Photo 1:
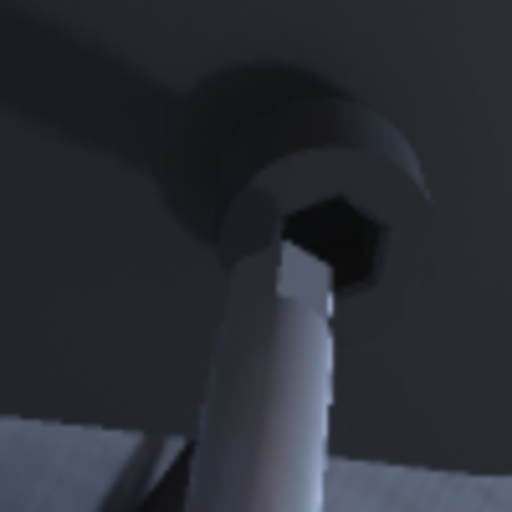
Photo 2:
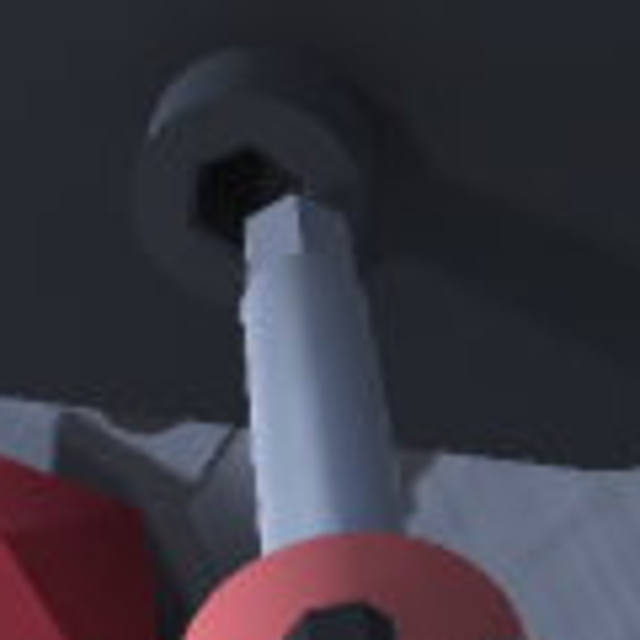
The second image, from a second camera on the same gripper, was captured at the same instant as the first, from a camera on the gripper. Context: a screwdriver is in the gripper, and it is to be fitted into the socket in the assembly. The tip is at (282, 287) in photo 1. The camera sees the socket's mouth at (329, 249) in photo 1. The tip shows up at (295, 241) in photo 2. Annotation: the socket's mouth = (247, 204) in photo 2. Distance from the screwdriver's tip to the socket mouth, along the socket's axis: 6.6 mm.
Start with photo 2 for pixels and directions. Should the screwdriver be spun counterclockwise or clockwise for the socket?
Clockwise

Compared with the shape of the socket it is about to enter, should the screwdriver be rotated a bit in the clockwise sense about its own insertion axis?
Yes

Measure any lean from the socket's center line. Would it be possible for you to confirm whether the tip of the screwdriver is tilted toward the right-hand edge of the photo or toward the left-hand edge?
It is tilted toward the left-hand edge.

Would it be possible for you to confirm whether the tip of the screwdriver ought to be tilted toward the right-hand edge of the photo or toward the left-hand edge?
It ought to be tilted toward the right-hand edge.

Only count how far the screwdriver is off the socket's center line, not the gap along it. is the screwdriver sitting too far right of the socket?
yes
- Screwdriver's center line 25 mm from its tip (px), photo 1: (260, 454)
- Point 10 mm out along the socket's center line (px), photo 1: (342, 308)
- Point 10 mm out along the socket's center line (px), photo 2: (232, 262)
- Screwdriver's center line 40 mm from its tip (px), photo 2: (338, 564)
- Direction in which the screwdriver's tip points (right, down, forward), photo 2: [-0.13, -0.43, 0.90]
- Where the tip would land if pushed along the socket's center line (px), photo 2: (303, 204)
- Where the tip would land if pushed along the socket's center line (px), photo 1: (275, 249)
